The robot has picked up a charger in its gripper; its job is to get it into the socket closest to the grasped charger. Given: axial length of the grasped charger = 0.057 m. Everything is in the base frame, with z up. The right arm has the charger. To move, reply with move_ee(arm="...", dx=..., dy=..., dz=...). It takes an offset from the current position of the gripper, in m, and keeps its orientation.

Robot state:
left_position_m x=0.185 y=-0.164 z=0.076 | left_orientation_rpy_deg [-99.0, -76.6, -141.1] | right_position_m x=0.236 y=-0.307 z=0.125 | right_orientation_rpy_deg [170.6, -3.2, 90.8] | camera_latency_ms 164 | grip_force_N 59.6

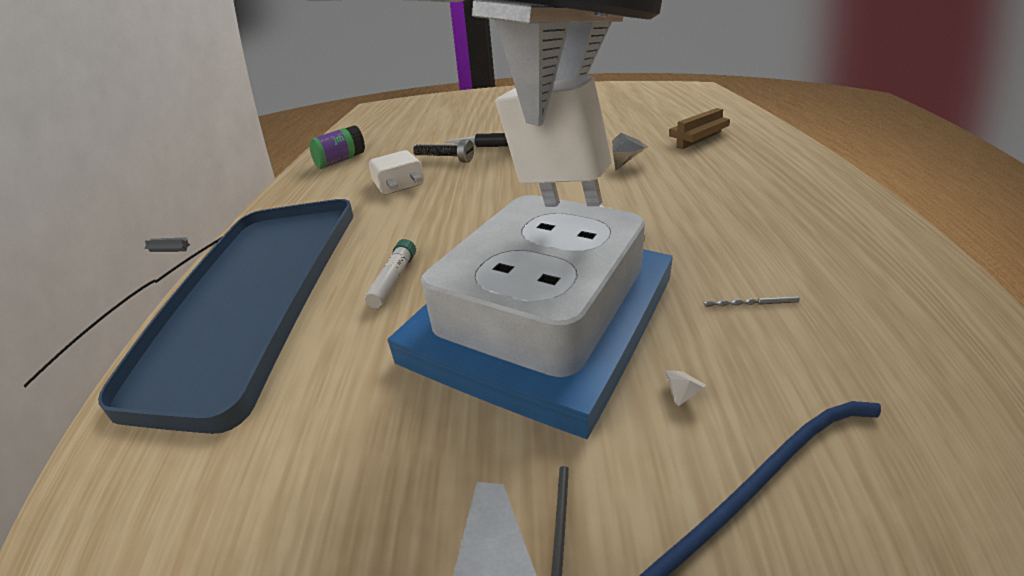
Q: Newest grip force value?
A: 59.6 N

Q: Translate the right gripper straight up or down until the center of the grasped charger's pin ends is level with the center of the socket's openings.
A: move_ee(arm="right", dx=0.000, dy=0.000, dz=-0.015)

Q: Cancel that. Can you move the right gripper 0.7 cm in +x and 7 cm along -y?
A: move_ee(arm="right", dx=0.007, dy=-0.070, dz=0.000)
